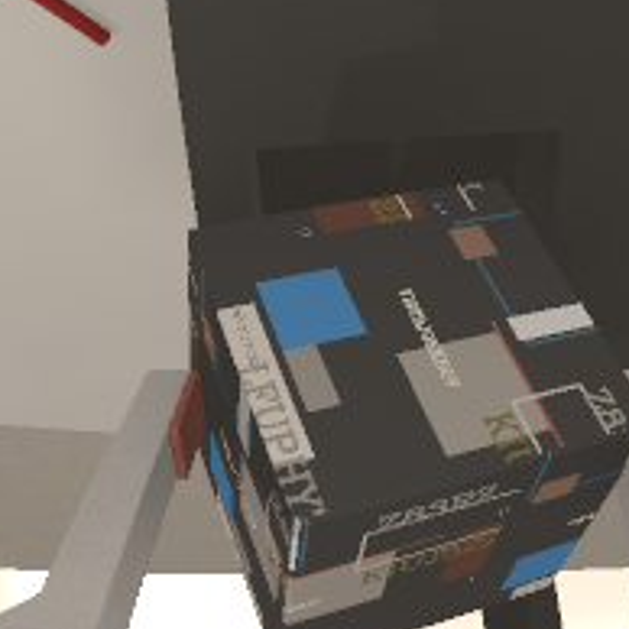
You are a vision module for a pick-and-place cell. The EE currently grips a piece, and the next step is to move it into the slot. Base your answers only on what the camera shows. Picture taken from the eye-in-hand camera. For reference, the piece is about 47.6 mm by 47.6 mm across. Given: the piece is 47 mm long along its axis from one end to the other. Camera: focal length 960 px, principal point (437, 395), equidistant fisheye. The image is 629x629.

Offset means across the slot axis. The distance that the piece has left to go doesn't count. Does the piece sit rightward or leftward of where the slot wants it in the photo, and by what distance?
Leftward, 13 mm
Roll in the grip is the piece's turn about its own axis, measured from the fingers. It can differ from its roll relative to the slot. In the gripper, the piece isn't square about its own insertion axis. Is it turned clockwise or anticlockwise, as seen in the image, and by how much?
clockwise, 12°
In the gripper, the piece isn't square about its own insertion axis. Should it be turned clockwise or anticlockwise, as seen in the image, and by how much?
anticlockwise, 12°
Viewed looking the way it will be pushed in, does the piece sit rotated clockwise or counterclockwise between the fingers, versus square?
clockwise
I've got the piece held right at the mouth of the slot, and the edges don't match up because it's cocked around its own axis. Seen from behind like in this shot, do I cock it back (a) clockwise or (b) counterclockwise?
b
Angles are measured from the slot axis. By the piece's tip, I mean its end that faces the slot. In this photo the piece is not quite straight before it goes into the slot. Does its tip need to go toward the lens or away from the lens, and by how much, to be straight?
Away from the lens, 16°
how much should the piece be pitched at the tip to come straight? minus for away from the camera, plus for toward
-16°
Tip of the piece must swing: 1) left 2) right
2
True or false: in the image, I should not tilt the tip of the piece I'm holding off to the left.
True
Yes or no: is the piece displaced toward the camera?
Yes
